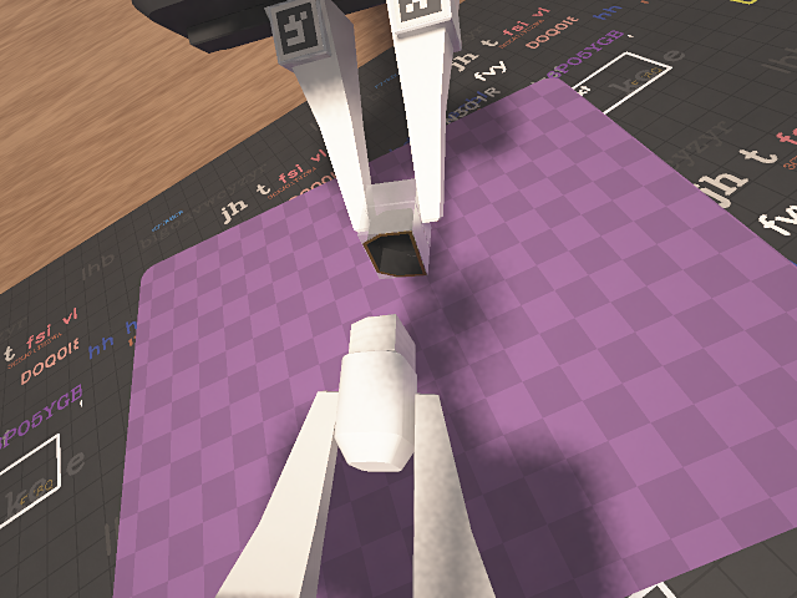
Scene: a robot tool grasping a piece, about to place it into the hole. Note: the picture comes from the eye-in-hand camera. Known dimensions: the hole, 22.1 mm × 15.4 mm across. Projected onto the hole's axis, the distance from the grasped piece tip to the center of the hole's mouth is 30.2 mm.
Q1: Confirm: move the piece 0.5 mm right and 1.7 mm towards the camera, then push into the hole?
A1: Not yet. That move goes the wrong way. Swing the piece's rear end 3.7° left, pivoting on its leading end. Shift the piece 0.5 mm right and 1.7 mm away from the camera. Then slide it straight in.
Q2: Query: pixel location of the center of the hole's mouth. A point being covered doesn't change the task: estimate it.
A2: (394, 256)
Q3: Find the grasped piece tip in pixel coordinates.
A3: (383, 332)
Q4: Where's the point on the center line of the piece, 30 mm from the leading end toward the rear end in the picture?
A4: (377, 433)
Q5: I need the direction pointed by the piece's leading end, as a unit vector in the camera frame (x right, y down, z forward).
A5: [0.03, -0.87, 0.49]
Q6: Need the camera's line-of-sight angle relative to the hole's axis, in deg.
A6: 52.8°
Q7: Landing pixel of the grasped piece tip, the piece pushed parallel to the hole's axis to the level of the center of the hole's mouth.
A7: (393, 253)
